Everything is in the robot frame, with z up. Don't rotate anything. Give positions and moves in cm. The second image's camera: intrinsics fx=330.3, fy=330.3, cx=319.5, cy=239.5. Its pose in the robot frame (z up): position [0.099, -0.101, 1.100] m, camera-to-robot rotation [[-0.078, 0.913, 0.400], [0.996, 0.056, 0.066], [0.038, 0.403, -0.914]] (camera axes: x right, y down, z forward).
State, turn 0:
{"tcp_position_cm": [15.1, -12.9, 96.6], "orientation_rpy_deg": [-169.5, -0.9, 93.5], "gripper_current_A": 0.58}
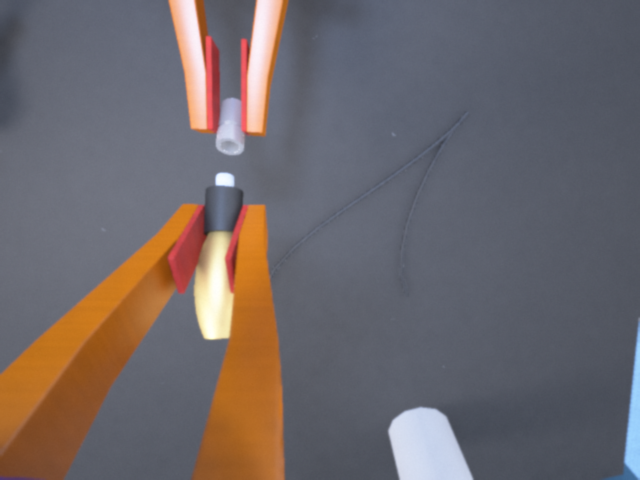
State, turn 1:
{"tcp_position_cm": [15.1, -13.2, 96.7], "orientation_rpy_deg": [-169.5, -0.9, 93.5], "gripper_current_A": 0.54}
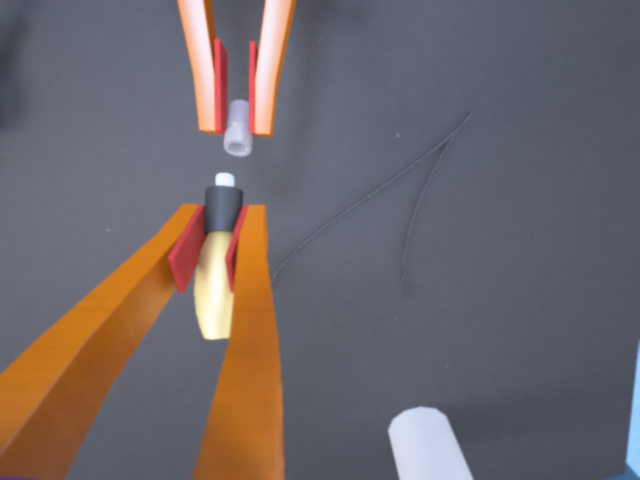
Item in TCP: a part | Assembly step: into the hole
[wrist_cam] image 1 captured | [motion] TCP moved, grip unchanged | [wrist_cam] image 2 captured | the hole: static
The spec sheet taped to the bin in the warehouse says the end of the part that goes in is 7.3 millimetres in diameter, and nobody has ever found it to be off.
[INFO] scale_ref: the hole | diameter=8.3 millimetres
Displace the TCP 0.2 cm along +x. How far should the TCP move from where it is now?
[0.2, 0.0, 0.0]
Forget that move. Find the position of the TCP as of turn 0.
[15.1, -12.9, 96.6]
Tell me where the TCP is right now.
[15.1, -13.2, 96.7]
